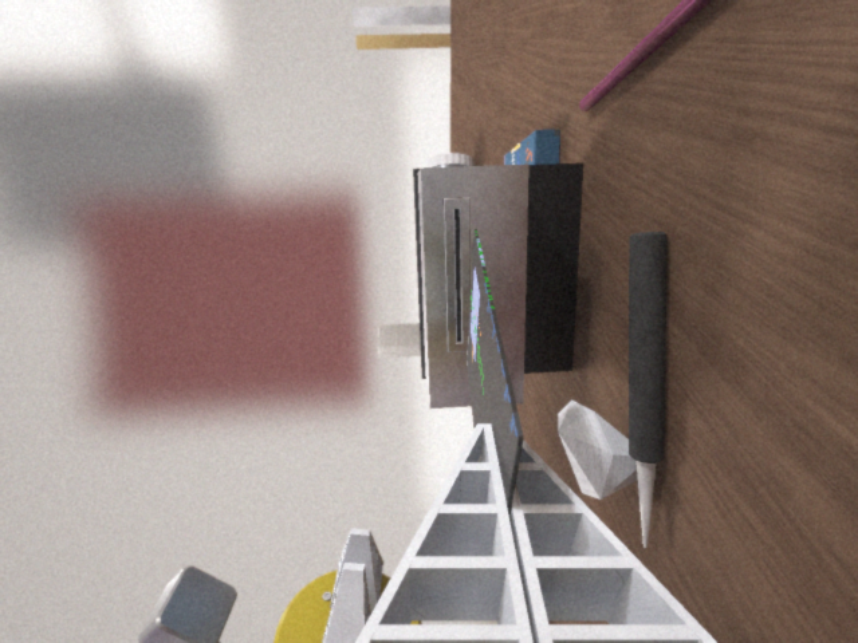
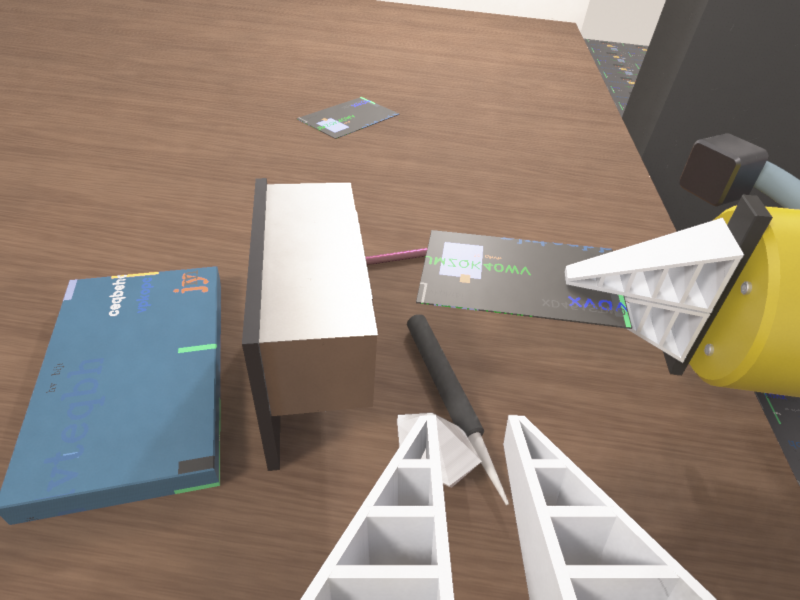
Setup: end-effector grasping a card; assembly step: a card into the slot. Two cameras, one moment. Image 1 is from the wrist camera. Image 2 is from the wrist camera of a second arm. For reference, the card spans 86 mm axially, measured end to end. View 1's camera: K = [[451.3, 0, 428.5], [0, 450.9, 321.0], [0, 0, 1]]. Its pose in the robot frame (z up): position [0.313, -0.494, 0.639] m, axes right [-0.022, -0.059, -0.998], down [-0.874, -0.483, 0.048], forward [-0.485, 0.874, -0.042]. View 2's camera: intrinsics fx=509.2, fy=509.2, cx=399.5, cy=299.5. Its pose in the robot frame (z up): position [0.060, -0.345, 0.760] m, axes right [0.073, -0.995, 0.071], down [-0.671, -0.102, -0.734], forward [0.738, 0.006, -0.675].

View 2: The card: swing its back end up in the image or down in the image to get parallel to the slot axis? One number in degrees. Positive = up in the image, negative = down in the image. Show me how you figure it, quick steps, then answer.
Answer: Tip at (424, 263)
50 mm back along its center line: (536, 276)
If it were straight, that would be at (528, 258)
The difference has a component of 17.0 px down in the image
At about 2.2 px/mm, that's 17.0 / 2.2 = 7.7 mm
Its back end leans asin(7.7 / 50) = 9° that way, so its tip points up in the image
Answer: 9

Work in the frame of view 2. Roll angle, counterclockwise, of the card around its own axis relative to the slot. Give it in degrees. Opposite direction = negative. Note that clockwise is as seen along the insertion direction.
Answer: -1

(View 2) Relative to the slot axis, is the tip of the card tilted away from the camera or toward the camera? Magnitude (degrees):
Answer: away, 17 deg
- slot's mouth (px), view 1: (458, 278)
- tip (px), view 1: (471, 300)
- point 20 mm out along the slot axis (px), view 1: (464, 288)
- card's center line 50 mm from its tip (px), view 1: (485, 401)
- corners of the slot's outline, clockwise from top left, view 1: (454, 210), (459, 210), (461, 341), (457, 341)
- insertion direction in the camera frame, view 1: [-0.05, -0.27, 0.96]
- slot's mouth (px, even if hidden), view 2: (363, 259)
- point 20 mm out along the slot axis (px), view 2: (407, 257)
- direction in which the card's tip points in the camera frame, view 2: [-0.99, -0.12, 0.11]
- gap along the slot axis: 27.1 mm
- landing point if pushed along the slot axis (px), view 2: (364, 266)
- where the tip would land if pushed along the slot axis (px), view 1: (461, 286)

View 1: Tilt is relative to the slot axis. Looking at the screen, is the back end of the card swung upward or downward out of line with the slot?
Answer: downward
